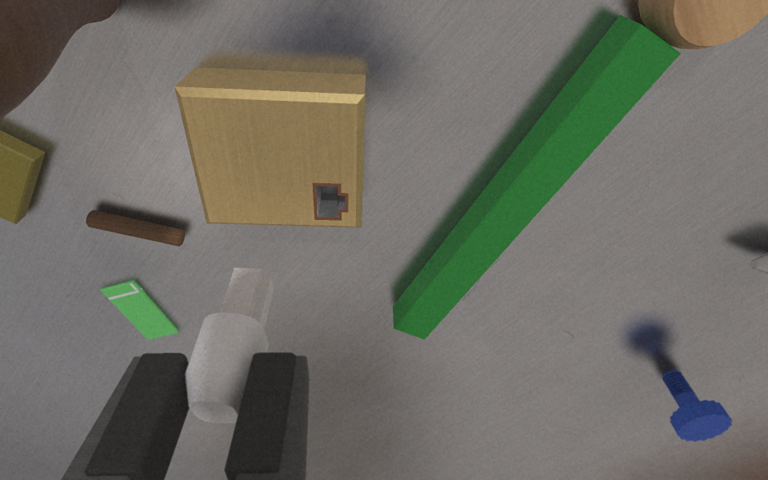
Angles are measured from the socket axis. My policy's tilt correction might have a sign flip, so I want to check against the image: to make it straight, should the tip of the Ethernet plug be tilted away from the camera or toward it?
The tip should be tilted away from the camera.

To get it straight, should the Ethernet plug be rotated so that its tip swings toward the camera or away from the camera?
Away from the camera

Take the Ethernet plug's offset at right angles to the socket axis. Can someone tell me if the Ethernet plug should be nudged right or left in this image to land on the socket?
It should be nudged right.

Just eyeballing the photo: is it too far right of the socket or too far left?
It's too far left.

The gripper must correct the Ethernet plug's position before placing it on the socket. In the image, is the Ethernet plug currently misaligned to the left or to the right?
To the left

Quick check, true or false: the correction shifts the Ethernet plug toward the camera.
True

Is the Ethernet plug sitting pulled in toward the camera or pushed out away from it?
Pushed out away from the camera, 8.2 mm.

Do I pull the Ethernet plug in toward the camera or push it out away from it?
Pull it in toward the camera, 8.2 mm.
